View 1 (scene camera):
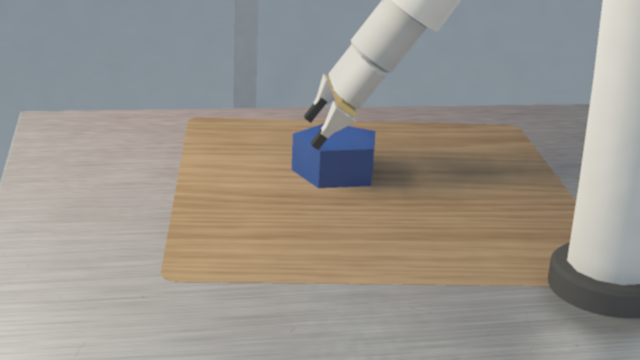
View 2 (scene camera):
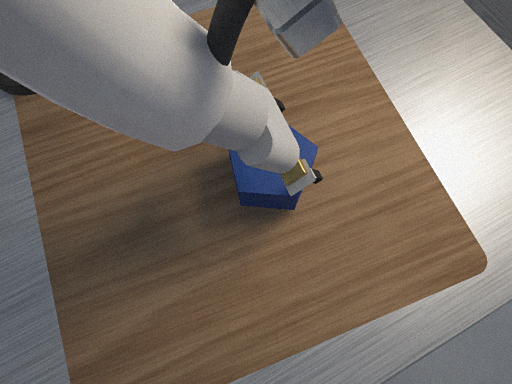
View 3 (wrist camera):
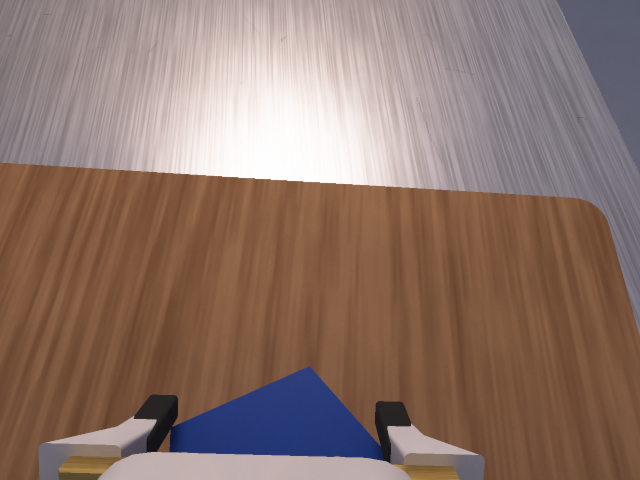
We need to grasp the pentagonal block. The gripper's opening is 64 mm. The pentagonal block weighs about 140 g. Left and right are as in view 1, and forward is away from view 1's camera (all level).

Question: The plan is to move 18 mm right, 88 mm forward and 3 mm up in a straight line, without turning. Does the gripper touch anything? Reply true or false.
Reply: false
